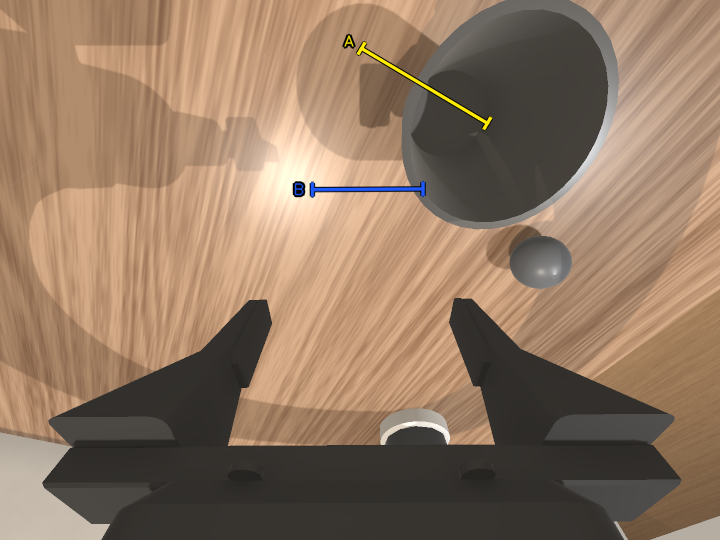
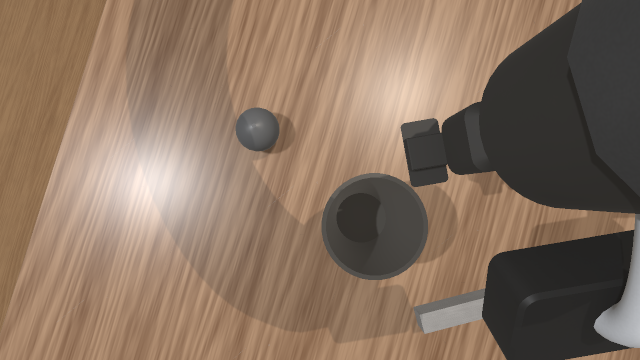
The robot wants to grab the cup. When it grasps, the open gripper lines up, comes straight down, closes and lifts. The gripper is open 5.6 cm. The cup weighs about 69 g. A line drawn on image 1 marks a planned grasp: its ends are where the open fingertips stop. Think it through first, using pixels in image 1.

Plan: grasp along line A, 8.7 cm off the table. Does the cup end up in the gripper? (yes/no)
Open fingertips: (361, 48) and (487, 123)
Way in: clear.
The fingers overlap it by 0.6 cm from their tips.
Width at the pads: 0.4 cm
Once gripped, the pads press on it about 5° from head-on.
Weight: about 69 g
Center of mass: (465, 122), 3.8 cm horizontally from the middle of where it's gripped
The pads can hold that.
Answer: yes
